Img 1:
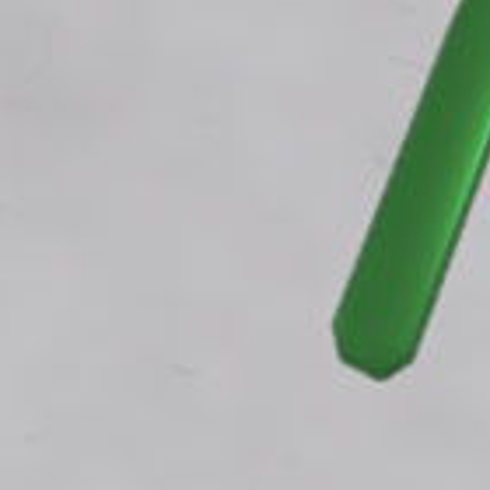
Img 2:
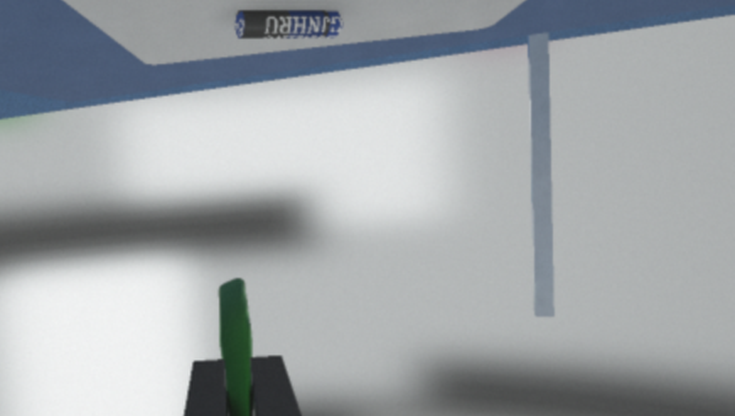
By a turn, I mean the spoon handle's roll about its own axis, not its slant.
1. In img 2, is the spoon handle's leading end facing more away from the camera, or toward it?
Away

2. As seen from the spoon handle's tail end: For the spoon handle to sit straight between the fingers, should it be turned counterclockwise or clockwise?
Clockwise

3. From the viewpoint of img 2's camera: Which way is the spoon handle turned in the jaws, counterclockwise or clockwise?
Counterclockwise
